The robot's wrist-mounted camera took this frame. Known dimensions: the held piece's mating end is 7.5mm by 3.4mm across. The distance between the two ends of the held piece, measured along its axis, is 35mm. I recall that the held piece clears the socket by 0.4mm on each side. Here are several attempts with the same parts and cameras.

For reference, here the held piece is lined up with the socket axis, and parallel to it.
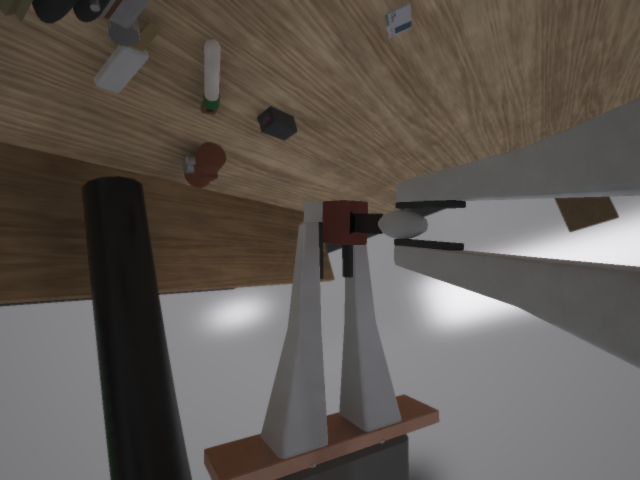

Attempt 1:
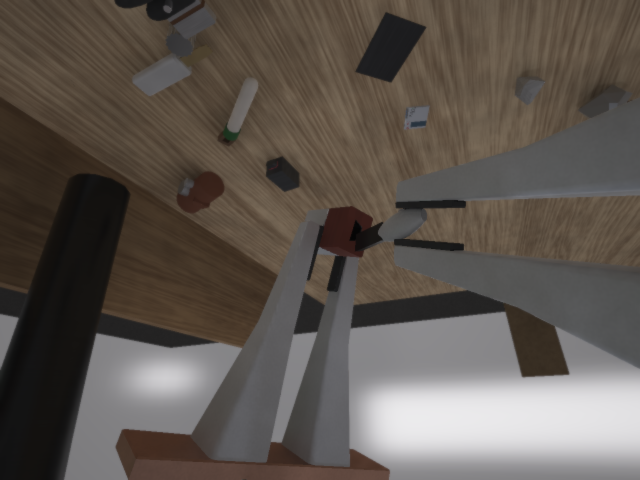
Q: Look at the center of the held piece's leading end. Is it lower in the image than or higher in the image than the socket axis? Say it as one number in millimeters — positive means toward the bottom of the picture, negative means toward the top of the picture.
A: 4.9
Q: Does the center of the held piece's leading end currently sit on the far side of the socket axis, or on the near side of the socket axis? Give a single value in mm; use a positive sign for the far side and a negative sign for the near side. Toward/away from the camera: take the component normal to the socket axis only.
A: -1.7
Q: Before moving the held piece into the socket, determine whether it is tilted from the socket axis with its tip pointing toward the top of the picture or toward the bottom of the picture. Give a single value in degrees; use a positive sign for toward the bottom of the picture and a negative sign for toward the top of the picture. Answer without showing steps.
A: 17
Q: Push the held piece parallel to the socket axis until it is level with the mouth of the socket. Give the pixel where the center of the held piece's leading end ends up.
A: (353, 244)

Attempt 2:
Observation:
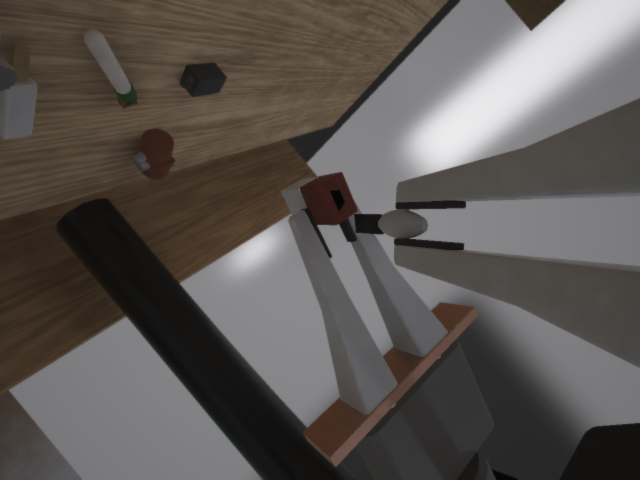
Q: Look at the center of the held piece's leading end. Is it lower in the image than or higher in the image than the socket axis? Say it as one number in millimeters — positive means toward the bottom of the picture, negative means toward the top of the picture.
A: 10.0
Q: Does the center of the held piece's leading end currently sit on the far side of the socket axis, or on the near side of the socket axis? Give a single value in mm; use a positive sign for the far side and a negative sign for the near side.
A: 5.9
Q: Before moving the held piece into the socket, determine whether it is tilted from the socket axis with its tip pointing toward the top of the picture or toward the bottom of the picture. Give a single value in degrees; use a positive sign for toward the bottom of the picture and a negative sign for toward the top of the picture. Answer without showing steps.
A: -1
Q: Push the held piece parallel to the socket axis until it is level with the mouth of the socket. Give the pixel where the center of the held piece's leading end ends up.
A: (351, 222)

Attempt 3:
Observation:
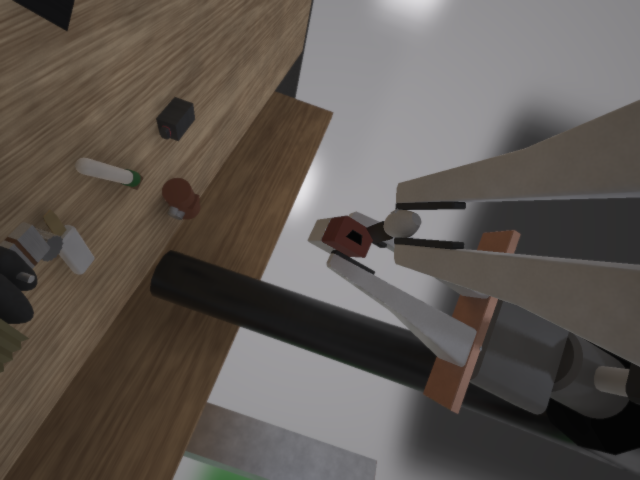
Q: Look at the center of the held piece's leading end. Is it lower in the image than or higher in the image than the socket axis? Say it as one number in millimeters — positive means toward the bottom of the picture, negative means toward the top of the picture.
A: -1.0
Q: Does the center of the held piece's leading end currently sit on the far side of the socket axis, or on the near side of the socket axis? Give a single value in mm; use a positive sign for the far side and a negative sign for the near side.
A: -2.4
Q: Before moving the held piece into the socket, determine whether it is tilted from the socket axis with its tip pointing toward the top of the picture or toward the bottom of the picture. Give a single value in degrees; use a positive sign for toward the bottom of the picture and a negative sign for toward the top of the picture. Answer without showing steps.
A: 7
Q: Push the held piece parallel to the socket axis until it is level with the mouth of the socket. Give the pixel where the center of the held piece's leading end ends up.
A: (350, 234)

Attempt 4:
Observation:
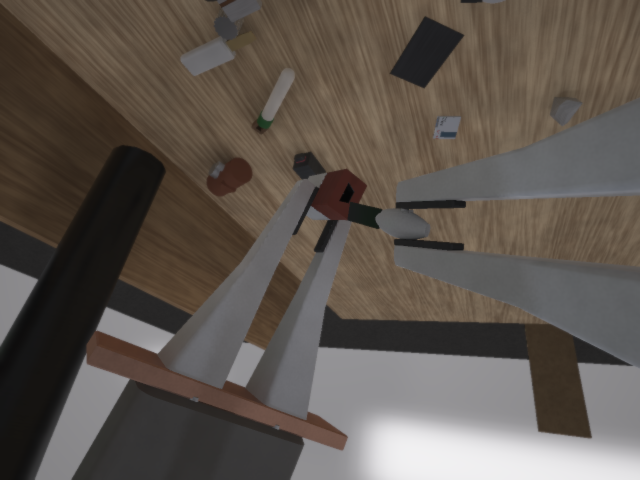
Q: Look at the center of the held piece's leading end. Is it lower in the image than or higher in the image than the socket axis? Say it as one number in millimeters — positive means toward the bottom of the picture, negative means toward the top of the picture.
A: 6.8
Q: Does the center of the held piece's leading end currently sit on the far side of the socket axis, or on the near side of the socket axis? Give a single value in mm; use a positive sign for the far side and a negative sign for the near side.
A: -4.8
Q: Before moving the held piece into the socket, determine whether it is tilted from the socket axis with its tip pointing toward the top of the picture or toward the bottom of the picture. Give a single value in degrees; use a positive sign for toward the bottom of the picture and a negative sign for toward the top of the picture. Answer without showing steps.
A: -12
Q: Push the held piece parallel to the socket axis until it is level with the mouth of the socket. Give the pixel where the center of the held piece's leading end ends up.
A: (339, 211)

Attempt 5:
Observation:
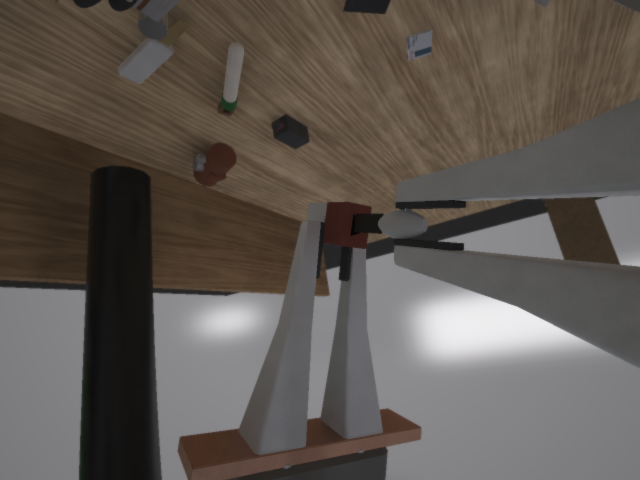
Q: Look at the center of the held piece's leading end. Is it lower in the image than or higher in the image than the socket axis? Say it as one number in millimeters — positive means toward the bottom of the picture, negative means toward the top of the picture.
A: -1.1
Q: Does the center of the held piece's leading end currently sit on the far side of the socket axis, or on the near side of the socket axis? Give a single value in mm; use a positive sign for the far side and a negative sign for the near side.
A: -1.3
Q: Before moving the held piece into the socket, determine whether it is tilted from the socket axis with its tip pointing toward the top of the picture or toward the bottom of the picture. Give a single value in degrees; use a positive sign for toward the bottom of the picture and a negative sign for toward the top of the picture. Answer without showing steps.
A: 1
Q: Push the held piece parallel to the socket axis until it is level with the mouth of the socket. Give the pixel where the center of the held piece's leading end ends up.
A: (354, 222)

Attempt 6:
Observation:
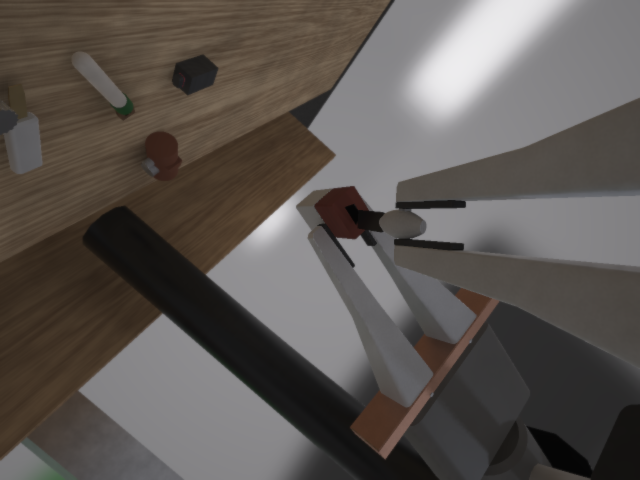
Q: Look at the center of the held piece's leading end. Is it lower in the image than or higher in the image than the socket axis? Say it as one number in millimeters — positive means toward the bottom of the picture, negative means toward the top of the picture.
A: 2.6
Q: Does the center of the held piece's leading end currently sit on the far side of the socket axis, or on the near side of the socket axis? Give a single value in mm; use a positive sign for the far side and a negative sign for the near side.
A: 2.2
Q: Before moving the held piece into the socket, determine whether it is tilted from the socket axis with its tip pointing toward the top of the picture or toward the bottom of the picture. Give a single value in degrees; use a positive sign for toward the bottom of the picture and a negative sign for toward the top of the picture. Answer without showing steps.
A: -3
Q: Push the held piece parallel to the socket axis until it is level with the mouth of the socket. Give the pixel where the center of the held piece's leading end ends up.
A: (358, 219)

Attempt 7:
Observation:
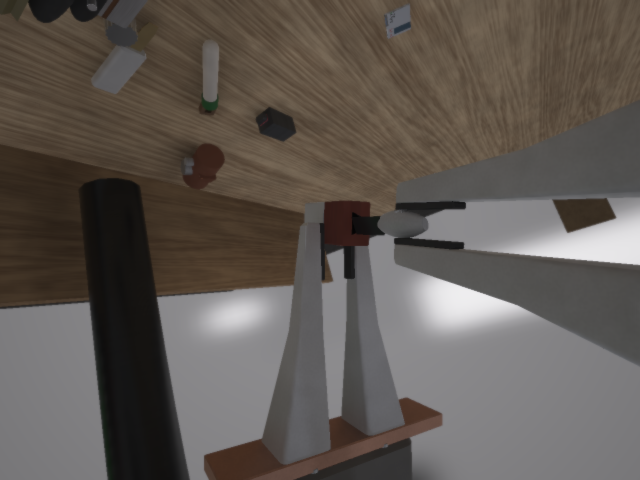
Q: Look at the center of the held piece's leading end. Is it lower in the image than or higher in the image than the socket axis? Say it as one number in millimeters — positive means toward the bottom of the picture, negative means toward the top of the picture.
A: 0.3
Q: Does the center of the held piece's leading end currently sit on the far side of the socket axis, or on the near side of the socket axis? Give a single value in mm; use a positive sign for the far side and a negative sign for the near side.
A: 0.0
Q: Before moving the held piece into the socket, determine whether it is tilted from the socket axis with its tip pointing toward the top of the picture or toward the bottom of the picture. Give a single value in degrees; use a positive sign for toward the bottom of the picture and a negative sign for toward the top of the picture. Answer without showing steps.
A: 1
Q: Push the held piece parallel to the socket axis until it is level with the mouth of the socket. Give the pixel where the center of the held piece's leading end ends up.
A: (356, 224)
